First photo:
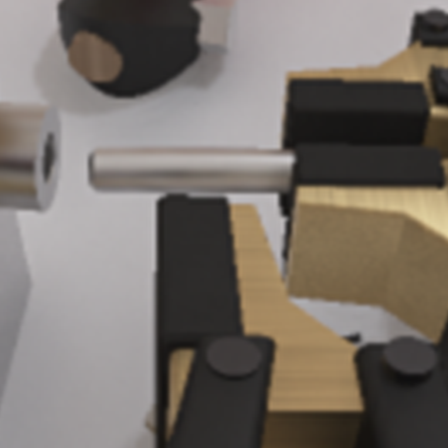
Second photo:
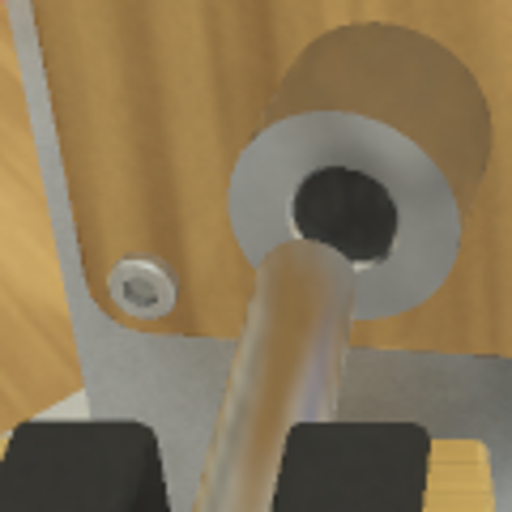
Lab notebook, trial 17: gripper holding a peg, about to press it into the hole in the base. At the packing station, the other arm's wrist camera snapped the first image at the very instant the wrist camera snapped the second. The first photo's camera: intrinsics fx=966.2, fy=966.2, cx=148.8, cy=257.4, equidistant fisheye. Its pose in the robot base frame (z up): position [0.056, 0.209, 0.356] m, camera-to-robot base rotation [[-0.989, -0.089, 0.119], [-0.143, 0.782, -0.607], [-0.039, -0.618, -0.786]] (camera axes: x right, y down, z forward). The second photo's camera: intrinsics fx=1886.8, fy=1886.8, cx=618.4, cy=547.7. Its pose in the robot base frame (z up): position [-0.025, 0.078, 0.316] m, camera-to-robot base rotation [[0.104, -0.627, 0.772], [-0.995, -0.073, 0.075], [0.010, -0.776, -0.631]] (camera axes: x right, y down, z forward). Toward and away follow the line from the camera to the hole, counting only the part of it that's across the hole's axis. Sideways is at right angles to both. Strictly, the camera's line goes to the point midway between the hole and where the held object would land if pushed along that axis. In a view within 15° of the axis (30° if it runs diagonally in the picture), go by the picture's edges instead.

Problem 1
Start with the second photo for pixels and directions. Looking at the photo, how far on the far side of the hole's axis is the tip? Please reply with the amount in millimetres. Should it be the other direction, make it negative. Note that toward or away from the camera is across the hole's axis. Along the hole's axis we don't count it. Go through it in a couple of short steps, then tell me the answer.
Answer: The second photo: tip at x=309, y=275, hole at x=344, y=219
The first photo: tip at x=89, y=170, hole at x=49, y=158
Let g be the gap along the axis, d the offset away from the second photo's camera, and s the offset to the right in the second photo
s ≈ -0.6 mm
In the second photo it looks 4.5 mm out along the axis: 0.54 g + 0.84 d = 4.5
In the first photo it looks 6.3 mm out along the axis: 0.97 g + 0.08 d + 0.21 s = 6.3
Solving: g = 6.5 mm, d = 1.2 mm
Final answer: 1.2

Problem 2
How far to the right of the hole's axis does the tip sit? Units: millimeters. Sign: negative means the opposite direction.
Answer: -0.6

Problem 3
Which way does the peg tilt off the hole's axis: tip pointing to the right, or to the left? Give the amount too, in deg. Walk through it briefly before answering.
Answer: Tip at x=309, y=275
20 mm back along its center line: x=269, y=448
If it were straight, that would be at x=233, y=445
The difference has a component of 34.0 px to the right
At about 16.82 px/mm, that's 34.0 / 16.82 = 2.0 mm
Its tail end leans asin(2.0 / 20) = 6° that way, so its tip points to the left
Final answer: 6° left
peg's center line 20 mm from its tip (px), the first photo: x=218, y=170
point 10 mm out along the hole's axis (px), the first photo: x=112, y=163
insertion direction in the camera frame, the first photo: [-0.99, -0.09, 0.12]
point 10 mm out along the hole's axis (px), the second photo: x=311, y=292
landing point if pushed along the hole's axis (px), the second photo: x=330, y=229
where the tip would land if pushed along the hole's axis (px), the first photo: x=48, y=167

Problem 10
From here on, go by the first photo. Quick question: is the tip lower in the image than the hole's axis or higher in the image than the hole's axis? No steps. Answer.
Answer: lower

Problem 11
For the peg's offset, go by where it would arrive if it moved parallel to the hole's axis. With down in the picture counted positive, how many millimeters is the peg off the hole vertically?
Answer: 1.3 mm

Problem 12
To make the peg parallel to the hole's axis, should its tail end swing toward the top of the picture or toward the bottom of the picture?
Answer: down
